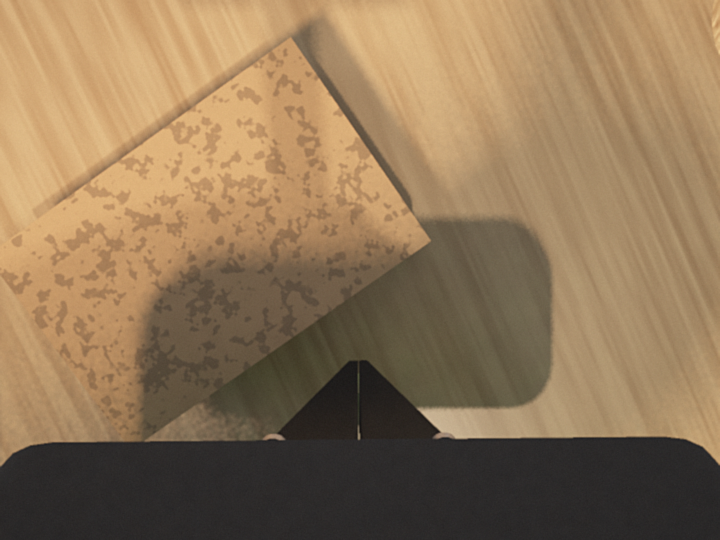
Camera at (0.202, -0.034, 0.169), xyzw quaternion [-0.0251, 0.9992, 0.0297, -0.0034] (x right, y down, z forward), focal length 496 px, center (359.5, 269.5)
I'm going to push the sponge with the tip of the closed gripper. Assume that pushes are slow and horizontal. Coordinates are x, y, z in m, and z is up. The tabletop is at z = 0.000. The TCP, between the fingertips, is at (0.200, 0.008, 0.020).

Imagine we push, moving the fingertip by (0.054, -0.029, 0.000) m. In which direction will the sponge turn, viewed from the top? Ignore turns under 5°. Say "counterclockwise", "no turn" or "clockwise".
clockwise

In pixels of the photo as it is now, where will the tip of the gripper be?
(183, 272)

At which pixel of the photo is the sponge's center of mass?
(223, 247)

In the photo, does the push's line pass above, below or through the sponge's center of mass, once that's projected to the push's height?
Below it

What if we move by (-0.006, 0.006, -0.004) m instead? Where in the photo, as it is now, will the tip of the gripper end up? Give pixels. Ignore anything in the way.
(376, 392)
